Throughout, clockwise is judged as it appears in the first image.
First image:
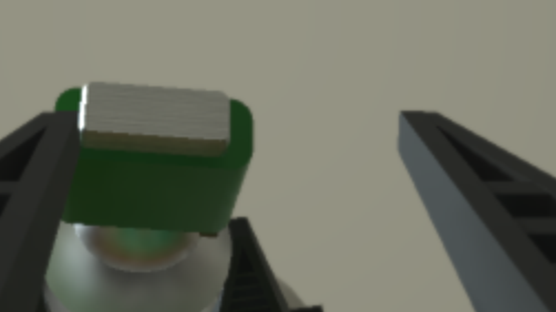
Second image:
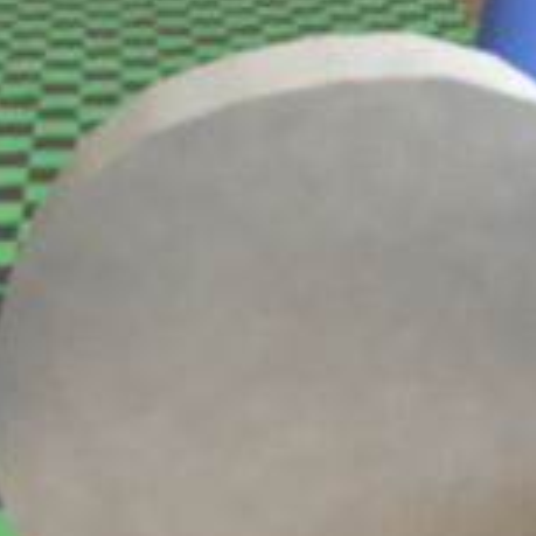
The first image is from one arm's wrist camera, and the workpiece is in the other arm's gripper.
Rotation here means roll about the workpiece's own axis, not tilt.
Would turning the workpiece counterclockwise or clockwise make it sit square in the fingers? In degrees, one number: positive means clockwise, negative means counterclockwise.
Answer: -11
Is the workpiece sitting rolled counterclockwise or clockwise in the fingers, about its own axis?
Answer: Clockwise
